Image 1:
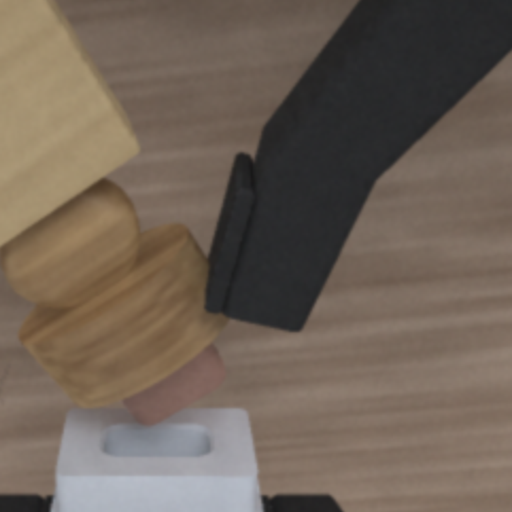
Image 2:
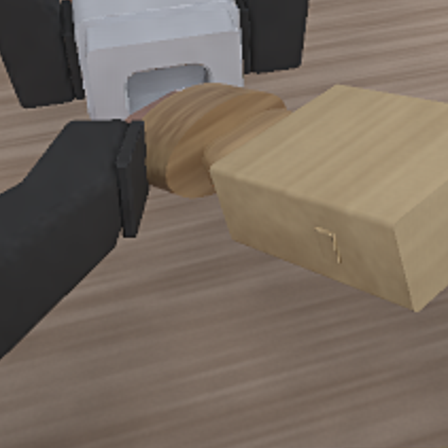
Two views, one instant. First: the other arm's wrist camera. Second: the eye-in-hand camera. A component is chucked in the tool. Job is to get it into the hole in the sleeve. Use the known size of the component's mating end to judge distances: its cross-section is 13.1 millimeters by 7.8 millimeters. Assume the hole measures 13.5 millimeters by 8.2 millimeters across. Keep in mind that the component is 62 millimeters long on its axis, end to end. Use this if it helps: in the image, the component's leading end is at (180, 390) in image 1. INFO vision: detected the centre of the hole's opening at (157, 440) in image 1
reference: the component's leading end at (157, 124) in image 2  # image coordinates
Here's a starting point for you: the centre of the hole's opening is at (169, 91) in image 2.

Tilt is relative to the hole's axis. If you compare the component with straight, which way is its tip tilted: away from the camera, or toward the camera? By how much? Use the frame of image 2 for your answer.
Away from the camera, 14 degrees
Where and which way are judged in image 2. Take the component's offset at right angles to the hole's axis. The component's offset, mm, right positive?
-3.1 mm
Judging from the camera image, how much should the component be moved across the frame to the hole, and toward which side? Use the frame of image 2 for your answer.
3.1 mm toward the right
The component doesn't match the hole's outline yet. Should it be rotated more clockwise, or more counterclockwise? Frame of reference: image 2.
It should be rotated more clockwise.
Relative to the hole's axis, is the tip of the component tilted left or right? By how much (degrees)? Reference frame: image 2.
31° left
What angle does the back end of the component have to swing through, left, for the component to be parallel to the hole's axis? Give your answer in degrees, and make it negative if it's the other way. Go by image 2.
31
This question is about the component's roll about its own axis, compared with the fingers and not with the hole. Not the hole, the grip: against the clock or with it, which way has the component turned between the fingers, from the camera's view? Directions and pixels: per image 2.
against
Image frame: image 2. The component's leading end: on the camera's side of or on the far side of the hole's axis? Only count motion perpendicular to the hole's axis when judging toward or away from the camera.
far side
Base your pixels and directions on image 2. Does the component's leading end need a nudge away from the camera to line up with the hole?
no
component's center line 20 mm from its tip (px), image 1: (93, 274)
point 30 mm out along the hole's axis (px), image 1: (156, 200)
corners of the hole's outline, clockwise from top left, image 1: (106, 425), (208, 425), (211, 455), (102, 455)
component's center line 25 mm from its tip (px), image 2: (258, 151)
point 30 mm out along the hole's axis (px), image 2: (195, 202)
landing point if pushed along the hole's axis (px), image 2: (152, 104)
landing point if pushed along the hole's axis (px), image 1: (179, 433)
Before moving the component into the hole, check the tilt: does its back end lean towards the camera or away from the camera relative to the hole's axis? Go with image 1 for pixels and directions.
towards
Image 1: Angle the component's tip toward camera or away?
toward
